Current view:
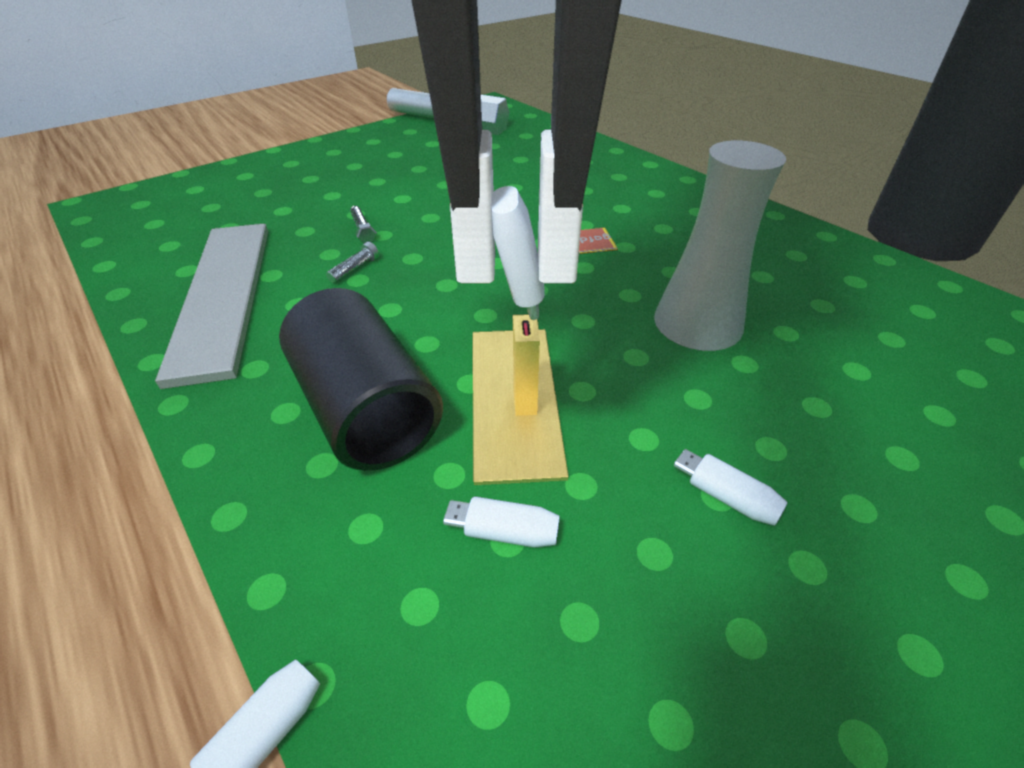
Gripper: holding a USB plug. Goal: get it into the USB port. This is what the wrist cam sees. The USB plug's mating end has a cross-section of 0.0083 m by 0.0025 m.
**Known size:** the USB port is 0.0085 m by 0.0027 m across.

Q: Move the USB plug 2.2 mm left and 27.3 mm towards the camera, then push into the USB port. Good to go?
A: No. That move goes the wrong way. Swing the USB plug's tail end 11.4° right and 11.6° away from the camera, pivoting on its leading end. Roll it 3.5° counterclockwise, as seen from its tail end. Move the USB plug 2.2 mm left and 27.3 mm away from the camera. Then guide it straight in.
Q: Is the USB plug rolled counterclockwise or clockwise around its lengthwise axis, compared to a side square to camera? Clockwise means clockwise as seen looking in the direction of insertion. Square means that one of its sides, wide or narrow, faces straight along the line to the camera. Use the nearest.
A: clockwise
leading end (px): [534, 308]
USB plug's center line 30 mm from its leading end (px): [508, 215]
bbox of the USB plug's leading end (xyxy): [528, 296, 539, 320]
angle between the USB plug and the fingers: 16.0°
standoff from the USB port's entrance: 28.2 mm
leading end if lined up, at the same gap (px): [527, 252]
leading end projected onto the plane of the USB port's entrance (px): [531, 386]
